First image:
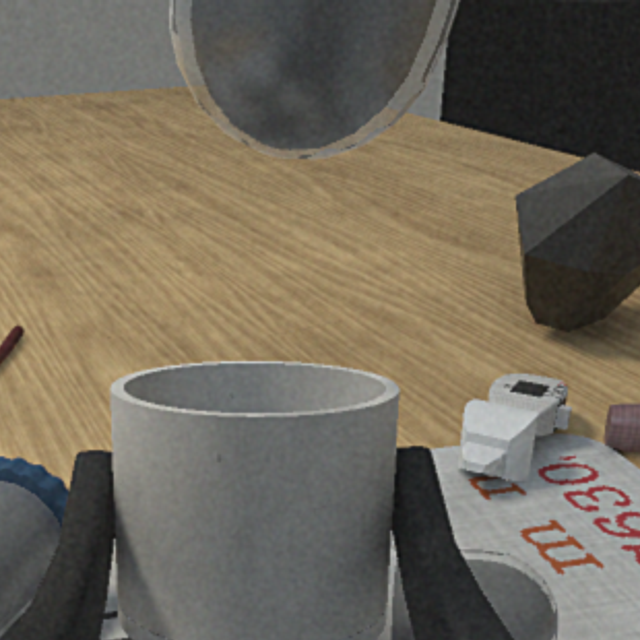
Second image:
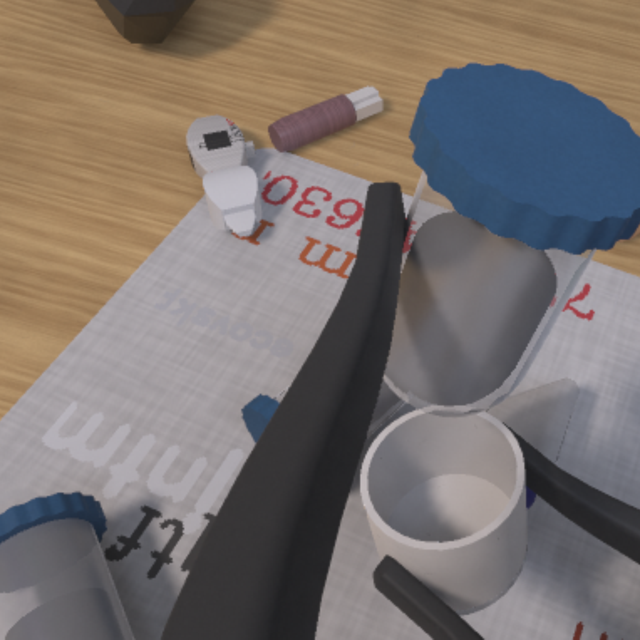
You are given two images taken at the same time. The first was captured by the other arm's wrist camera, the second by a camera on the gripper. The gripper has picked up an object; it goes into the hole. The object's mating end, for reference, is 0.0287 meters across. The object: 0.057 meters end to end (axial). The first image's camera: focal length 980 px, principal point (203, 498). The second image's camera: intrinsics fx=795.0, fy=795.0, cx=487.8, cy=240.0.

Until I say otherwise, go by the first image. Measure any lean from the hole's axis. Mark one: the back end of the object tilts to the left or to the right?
right

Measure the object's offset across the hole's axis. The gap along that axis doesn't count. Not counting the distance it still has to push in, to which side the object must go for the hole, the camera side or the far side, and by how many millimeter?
To the camera side, 0.9 mm.

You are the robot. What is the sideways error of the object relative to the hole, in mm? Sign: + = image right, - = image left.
+2.0 mm

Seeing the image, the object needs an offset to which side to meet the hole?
The left

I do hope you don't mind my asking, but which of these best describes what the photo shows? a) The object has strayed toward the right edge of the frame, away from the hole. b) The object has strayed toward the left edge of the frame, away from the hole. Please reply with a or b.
a

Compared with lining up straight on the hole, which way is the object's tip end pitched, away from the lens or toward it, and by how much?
Away from the lens, 17°

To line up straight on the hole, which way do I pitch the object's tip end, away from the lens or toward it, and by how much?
Toward the lens, 17°
